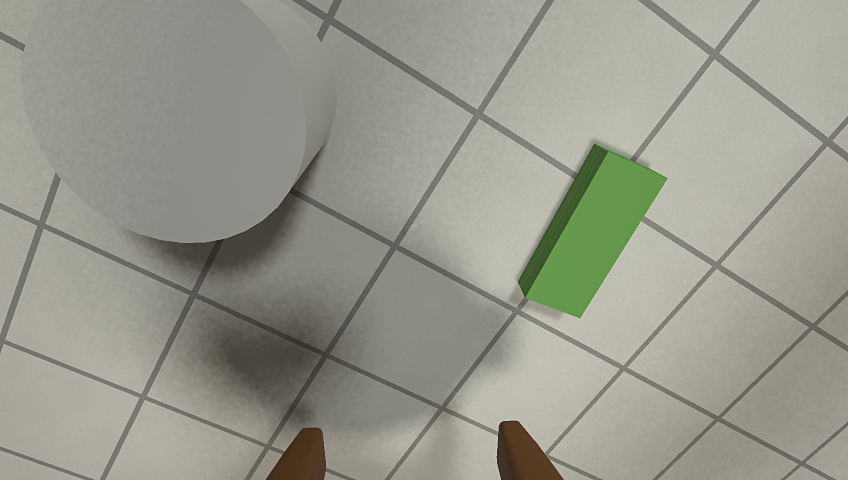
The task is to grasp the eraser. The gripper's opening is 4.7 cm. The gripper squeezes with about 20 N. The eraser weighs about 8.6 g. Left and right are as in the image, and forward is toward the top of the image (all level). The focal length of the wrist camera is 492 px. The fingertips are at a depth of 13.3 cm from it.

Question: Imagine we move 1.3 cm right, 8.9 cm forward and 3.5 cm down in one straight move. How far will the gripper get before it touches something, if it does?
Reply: About 6.6 cm
